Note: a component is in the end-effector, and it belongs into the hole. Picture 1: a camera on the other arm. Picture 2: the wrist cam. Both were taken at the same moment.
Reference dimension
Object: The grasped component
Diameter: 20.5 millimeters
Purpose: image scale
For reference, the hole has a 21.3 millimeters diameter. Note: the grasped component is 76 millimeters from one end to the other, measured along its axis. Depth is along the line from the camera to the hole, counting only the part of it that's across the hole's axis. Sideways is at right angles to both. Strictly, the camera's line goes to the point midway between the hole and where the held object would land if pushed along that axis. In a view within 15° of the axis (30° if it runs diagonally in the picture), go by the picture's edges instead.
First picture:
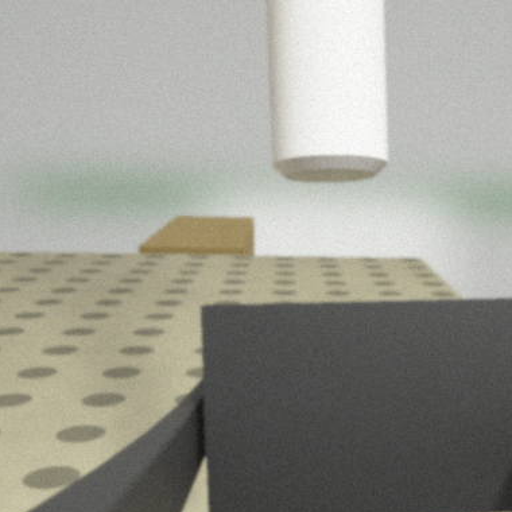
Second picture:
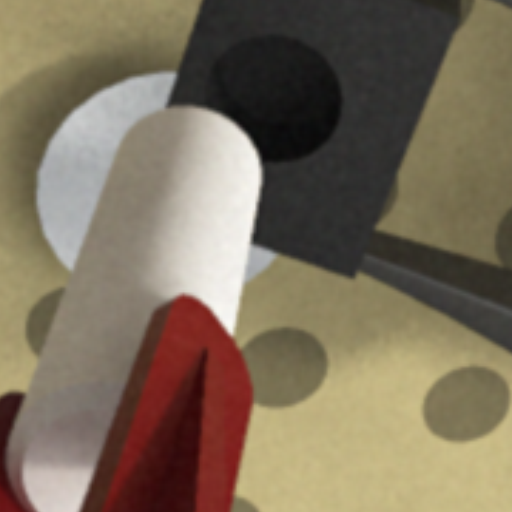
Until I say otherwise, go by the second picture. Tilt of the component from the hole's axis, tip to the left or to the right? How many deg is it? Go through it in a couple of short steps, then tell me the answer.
Tip at [189, 167]
30 mm back along its center line: [162, 266]
If it were straight, that would be at [153, 261]
The difference has a component of 10.0 px to the right
At about 8.02 px/mm, that's 10.0 / 8.02 = 1.2 mm
Its rear end leans asin(1.2 / 30) = 2° that way, so its tip points to the left
Answer: Left, 2°

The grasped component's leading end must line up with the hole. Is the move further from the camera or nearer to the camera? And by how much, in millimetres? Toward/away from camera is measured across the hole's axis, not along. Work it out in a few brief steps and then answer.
The second picture: tip at [189, 167], hole at [273, 99]
The first picture: tip at [330, 176], hole at [364, 305]
Let g be the gap along the axis, d the offset away from the second picture's camera, and s the offset to the right in the second picture
s ≈ -8.5 mm
In the second picture it looks 12.7 mm out along the axis: 0.38 g + 0.93 d + 0.04 s = 12.7
In the first picture it looks 23.2 mm out along the axis: 1.0 g + 0.03 s = 23.2
Solving: g = 23.5 mm, d = 4.4 mm
Answer: Nearer, 4.4 mm

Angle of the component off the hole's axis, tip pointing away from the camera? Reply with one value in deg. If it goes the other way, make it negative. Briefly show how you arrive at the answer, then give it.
Tip at [189, 167]
30 mm back along its center line: [162, 266]
If it were straight, that would be at [153, 261]
The difference has a component of 1.7 px further from the camera
At about 6.97 px/mm, that's 1.7 / 6.97 = 0.2 mm
Its rear end leans asin(0.2 / 30) = 0° that way
Answer: 0

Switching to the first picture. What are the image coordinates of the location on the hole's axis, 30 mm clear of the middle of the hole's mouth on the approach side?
[359, 126]

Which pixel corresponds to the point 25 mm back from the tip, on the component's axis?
[325, 31]

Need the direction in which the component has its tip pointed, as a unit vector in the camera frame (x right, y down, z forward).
[0.03, 1.00, 0.09]

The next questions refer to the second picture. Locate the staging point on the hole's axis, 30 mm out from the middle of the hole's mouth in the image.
[250, 177]

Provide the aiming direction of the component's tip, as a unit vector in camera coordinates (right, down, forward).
[-0.05, -0.44, 0.90]

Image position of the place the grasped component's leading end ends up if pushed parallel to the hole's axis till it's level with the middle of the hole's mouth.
[212, 107]

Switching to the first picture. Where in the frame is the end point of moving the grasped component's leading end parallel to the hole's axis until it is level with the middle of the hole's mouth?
[334, 307]

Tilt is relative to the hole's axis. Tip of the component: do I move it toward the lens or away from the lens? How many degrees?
Toward the lens, 2°
